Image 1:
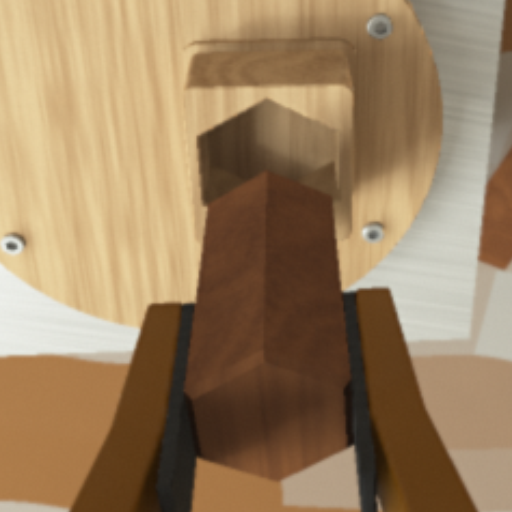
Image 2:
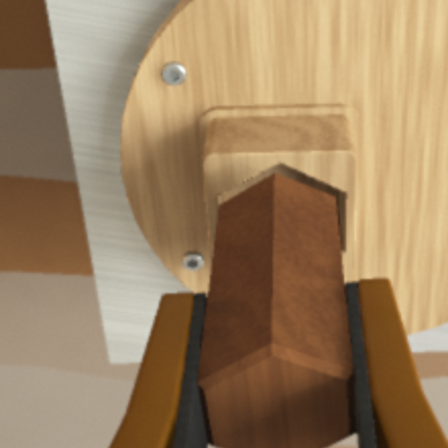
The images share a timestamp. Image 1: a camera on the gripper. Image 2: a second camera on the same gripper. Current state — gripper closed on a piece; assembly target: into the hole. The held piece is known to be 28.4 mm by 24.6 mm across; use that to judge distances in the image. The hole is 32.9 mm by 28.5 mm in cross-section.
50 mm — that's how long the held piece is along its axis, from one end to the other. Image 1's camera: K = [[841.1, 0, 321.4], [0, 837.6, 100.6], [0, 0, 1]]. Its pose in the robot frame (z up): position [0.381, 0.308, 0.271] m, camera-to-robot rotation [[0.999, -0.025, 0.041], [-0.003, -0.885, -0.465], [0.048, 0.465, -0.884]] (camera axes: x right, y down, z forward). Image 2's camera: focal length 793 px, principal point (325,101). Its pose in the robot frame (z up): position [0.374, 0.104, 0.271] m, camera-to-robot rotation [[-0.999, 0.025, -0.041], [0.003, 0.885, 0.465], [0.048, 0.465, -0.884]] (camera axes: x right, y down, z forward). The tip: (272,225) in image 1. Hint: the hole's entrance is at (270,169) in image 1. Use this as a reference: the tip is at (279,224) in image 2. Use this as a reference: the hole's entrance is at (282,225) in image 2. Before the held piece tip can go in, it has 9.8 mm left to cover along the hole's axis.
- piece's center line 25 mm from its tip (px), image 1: (272,310)
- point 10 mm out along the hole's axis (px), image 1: (270,196)
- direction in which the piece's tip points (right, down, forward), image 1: [-0.05, -0.46, 0.88]
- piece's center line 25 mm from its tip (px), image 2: (279,305)
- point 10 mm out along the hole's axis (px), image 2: (282,252)
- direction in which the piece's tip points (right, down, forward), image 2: [-0.05, -0.46, 0.88]
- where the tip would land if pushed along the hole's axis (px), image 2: (280,198)
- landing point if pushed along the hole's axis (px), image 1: (272,198)

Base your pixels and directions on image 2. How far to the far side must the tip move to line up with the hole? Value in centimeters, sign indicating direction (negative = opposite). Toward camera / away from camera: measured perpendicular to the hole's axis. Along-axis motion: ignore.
0.73

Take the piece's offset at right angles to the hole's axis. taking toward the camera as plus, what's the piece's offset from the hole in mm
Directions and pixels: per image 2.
+7.3 mm

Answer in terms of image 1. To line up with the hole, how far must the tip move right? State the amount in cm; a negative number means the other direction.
-0.05
